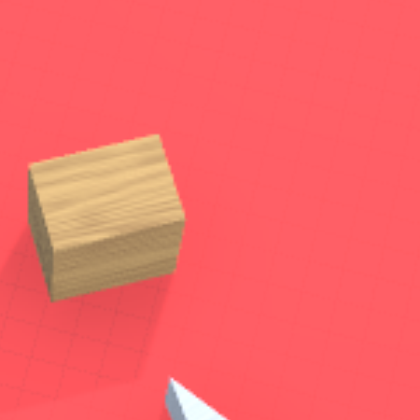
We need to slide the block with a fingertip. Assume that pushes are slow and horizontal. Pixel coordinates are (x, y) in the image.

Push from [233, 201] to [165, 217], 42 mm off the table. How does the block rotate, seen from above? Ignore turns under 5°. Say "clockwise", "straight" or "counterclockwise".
clockwise
